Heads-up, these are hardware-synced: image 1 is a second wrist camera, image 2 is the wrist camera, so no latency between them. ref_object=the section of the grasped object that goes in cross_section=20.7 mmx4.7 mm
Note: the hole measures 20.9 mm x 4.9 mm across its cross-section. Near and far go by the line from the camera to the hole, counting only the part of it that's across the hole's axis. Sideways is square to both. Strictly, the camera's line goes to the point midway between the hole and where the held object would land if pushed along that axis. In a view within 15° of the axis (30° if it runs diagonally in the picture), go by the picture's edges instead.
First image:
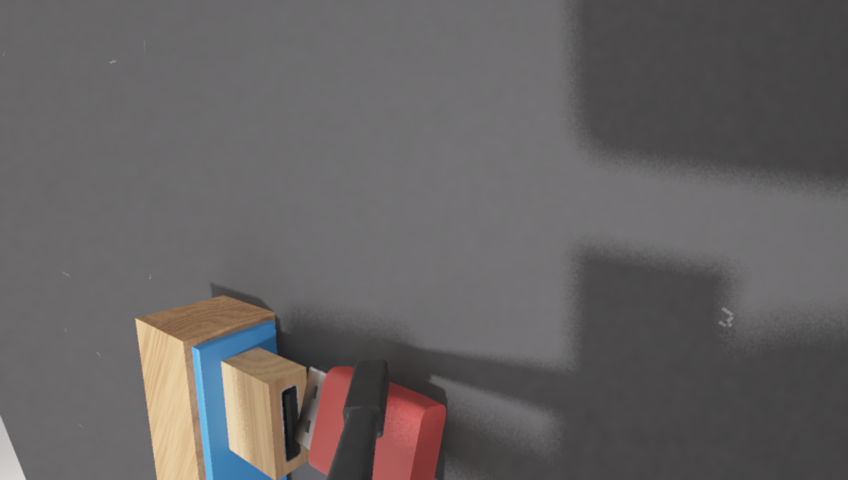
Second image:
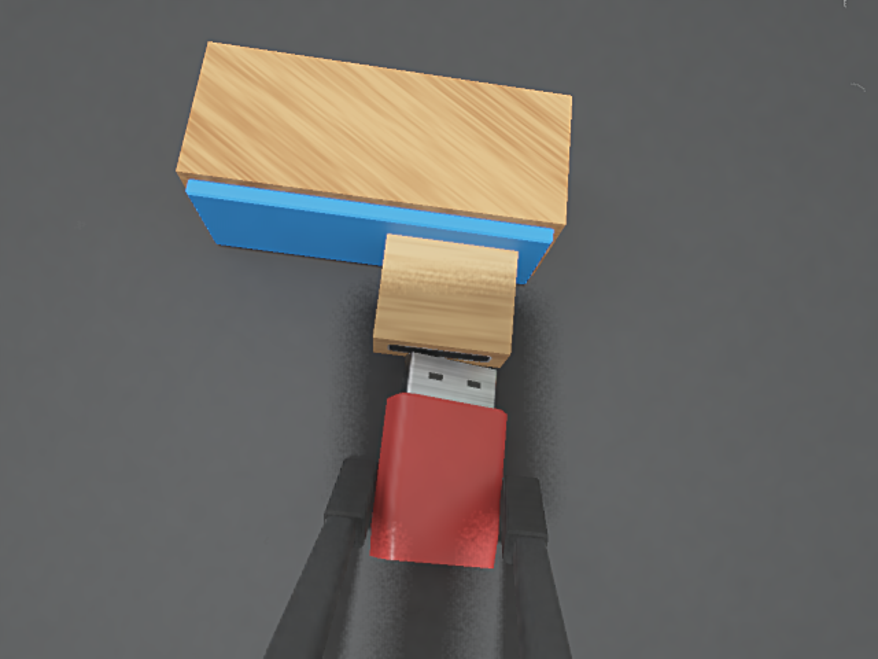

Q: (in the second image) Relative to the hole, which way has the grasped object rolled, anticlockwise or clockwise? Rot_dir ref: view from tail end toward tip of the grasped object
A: Clockwise

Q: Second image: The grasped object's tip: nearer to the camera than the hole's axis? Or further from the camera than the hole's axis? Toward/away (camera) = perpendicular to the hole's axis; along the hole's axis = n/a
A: Further

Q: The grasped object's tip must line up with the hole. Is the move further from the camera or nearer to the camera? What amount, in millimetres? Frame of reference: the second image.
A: Nearer, 5.9 mm

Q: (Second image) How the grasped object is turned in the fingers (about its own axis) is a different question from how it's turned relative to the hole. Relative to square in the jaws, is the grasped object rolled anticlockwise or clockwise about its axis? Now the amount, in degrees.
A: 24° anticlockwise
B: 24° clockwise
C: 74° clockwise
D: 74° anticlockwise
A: B

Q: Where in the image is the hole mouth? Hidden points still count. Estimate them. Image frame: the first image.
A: (291,423)

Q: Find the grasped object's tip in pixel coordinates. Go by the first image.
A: (307,403)

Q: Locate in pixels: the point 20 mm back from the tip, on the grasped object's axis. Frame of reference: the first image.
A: (358,428)

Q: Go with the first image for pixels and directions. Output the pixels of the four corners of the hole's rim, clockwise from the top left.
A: (280,391), (296,384), (300,453), (286,462)

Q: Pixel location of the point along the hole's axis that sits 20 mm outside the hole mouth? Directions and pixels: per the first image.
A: (342,451)

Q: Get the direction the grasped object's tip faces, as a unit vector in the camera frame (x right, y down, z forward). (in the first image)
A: [-0.80, -0.11, 0.60]

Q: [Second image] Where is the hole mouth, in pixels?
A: (439,353)

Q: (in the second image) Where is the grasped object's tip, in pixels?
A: (452,362)

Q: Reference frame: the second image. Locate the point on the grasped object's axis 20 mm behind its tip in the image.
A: (443,454)

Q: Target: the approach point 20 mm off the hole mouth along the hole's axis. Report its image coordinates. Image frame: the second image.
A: (429,449)

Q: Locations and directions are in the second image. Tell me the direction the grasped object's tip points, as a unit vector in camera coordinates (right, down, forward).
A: [0.10, -0.95, 0.29]

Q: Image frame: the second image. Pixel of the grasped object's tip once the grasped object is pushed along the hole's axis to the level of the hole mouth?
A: (452,361)

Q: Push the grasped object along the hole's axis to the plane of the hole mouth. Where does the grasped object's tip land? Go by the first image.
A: (307,402)

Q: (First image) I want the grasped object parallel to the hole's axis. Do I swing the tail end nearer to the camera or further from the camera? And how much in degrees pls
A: 0°
